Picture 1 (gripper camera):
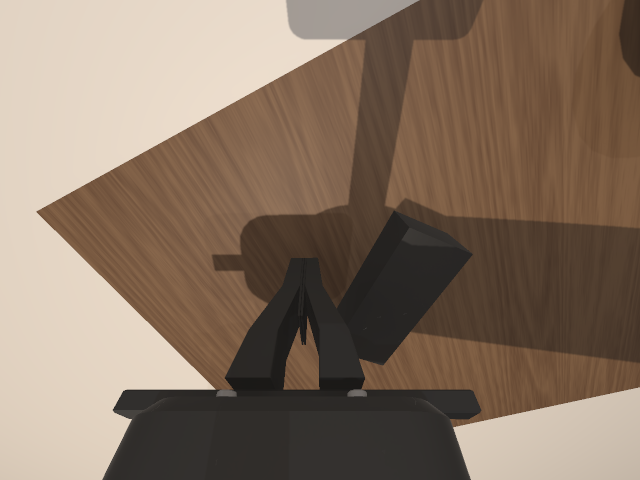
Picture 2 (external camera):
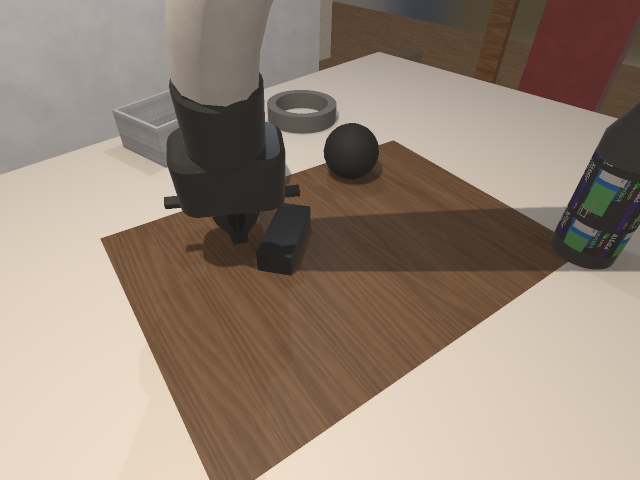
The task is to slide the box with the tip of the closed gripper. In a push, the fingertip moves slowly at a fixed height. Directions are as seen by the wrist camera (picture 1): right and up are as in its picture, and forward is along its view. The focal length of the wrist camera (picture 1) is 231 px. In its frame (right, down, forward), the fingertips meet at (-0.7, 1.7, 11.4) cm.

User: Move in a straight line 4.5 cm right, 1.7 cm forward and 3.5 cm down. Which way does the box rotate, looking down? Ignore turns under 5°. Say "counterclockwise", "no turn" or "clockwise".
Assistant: counterclockwise
